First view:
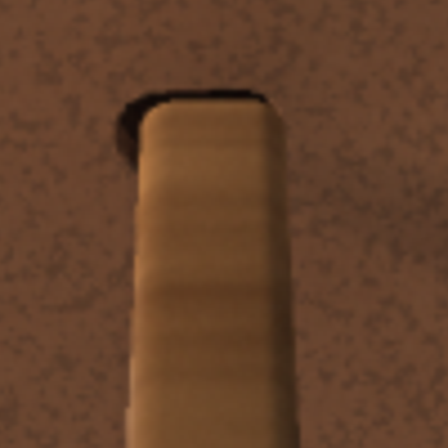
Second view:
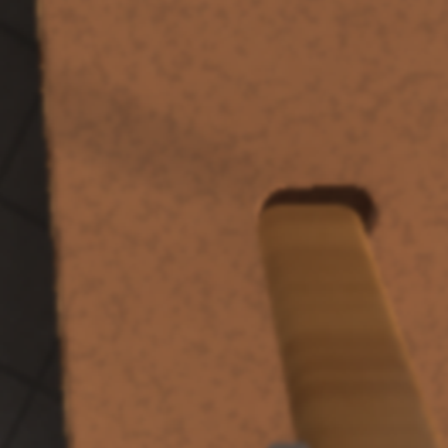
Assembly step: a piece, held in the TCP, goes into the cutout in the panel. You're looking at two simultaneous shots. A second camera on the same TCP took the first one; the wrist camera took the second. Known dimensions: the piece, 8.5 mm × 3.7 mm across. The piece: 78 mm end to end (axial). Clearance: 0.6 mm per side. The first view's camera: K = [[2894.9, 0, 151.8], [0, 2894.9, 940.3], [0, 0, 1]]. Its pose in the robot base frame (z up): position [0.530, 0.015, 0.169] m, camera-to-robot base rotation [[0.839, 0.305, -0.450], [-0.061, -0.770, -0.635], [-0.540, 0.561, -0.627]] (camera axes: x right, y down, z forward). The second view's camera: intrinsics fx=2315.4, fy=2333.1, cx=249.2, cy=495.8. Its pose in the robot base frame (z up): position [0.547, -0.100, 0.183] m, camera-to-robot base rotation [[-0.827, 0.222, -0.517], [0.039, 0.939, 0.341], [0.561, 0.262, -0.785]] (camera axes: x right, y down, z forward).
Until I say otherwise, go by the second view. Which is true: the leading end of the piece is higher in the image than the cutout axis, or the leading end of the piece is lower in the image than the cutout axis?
Lower
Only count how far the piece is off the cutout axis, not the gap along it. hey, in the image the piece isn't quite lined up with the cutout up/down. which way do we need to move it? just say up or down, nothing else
up
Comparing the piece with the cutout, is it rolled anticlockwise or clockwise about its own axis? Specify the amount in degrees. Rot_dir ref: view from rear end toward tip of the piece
Clockwise, 3°
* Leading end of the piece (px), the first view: [213, 131]
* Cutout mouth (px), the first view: [199, 132]
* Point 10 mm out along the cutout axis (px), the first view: [198, 207]
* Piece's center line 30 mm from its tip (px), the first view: [213, 381]
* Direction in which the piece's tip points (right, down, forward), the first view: [0.02, -0.64, 0.77]
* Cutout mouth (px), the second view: [317, 216]
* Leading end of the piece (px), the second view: [308, 228]
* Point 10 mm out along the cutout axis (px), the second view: [326, 245]
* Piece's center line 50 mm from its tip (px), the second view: [361, 421]
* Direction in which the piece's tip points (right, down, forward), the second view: [-0.04, -0.34, 0.94]
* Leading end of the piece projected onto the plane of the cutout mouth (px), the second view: [307, 224]
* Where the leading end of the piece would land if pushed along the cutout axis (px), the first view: [213, 121]
